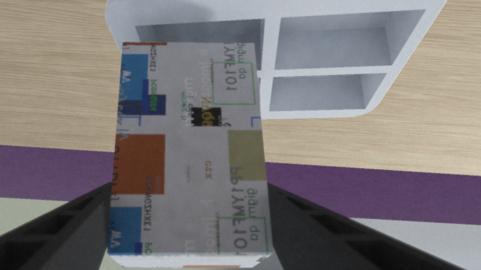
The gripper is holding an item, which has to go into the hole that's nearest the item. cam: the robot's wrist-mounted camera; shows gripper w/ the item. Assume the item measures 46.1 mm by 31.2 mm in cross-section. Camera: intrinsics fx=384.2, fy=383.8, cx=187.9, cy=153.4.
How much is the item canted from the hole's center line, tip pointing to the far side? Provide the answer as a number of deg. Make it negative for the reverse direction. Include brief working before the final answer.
If it were straight, the item would be seen about 56° from end-on
It's seen about 54° from end-on
Its rear end leans 56 - 54 = 2° to the near side, so its tip points to the far side
Final answer: +2
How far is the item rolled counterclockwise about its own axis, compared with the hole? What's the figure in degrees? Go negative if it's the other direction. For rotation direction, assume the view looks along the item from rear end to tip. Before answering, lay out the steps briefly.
Across its tip, its midline runs from (129, 67) to (245, 68)
Matched to the hole, that would run from (131, 72) to (246, 62)
So it's rolled about 9° clockwise
Final answer: -9
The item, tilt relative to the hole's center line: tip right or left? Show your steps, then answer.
Tip at (187, 67)
50 mm back along its center line: (188, 191)
If it were straight, that would be at (181, 192)
The difference has a component of 7.1 px right
At about 2.95 px/mm, that's 7.1 / 2.95 = 2.4 mm
Its rear end leans asin(2.4 / 50) = 3° that way, so its tip points left
Final answer: Left
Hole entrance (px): (202, 49)
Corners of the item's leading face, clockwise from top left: (124, 41), (252, 42), (239, 89), (134, 88)
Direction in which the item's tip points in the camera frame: [-0.01, -0.92, 0.39]
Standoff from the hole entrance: 9.0 mm
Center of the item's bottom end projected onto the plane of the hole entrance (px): (188, 48)
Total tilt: 3°
